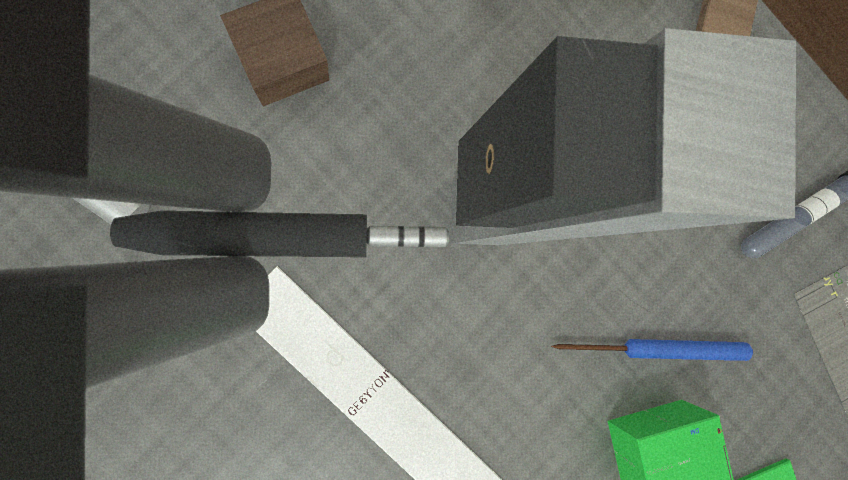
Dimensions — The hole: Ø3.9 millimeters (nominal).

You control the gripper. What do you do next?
Move the held workpiece 15 mm up in the image and 18 mm away from the camera. Then slide it straight in.
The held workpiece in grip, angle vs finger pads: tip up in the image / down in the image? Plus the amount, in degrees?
0°
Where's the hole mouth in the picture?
(489, 158)
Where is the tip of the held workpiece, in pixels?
(448, 237)
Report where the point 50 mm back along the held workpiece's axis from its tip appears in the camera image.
(145, 232)
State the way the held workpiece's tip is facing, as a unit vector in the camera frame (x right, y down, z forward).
[0.99, 0.01, 0.11]
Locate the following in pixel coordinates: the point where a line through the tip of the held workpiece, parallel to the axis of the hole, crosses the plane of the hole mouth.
(509, 239)
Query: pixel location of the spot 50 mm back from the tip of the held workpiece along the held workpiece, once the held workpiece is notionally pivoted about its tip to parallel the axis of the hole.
(141, 225)
